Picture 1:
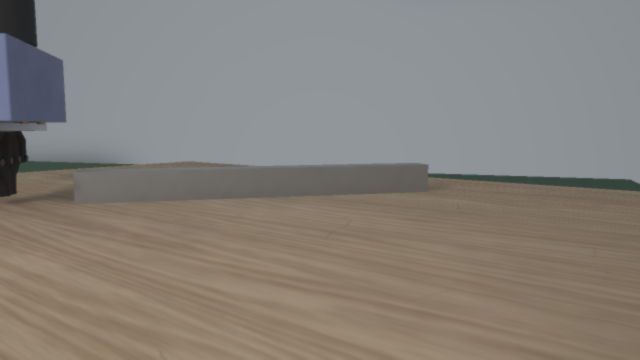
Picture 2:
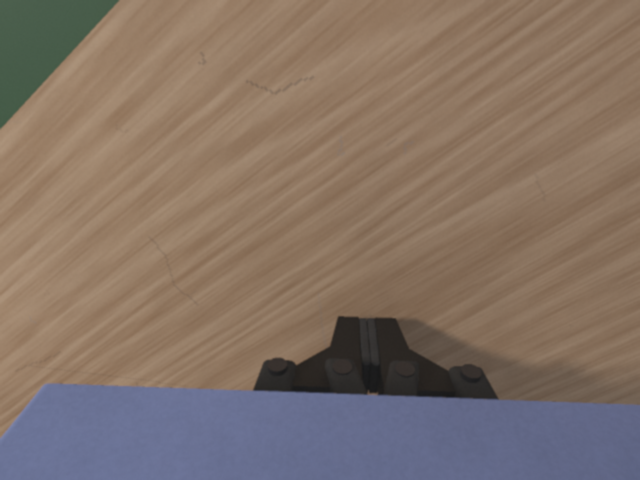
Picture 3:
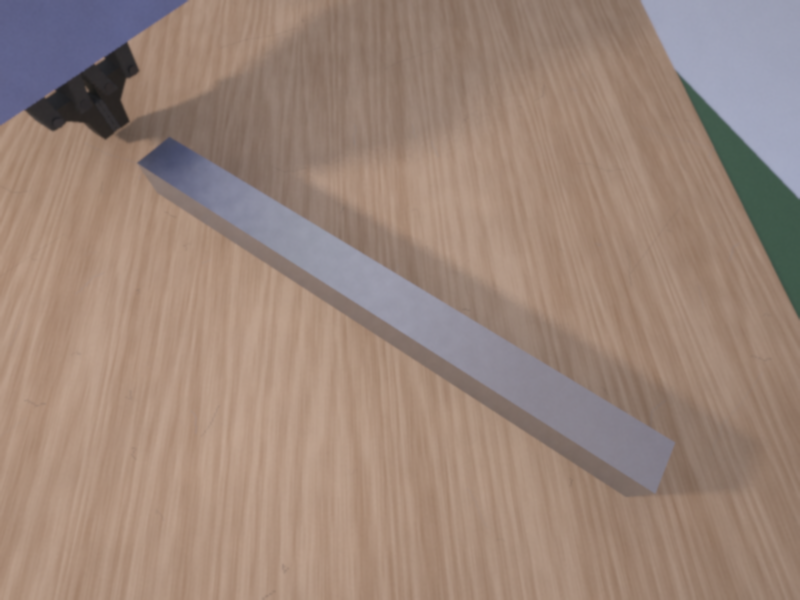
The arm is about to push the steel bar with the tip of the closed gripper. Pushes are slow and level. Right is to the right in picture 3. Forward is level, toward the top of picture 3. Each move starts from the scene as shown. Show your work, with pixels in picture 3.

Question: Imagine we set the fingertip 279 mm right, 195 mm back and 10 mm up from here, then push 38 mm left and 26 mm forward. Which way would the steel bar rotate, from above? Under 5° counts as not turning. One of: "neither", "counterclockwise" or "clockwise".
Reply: Center of mass: (371, 296)
Path: (777, 544) to (646, 463)
The line of the push goes through the center of mass.
That leaves almost no lever to turn it.
Answer: neither

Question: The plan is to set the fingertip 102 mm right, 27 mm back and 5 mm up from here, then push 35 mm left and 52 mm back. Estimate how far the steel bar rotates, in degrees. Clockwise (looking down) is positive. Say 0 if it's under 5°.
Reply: Center of mass: (371, 296)
Path: (298, 163) to (208, 250)
Looking along the push, its line passes 73 mm right of the center of mass.
Pushing on the right turns it counterclockwise.
Answer: -18

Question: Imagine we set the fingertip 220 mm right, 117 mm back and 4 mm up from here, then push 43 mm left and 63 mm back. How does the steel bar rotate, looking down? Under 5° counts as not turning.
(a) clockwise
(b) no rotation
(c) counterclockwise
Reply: Center of mass: (371, 296)
Path: (559, 333) to (468, 496)
Looking along the push, its line passes 75 mm left of the center of mass.
Pushing on the left turns it clockwise.
Answer: a

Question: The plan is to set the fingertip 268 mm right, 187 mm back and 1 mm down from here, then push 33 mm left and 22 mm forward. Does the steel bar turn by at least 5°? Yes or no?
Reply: Center of mass: (371, 296)
Path: (714, 519) to (613, 455)
The line of the push goes through the center of mass.
That leaves almost no lever to turn it.
Answer: No
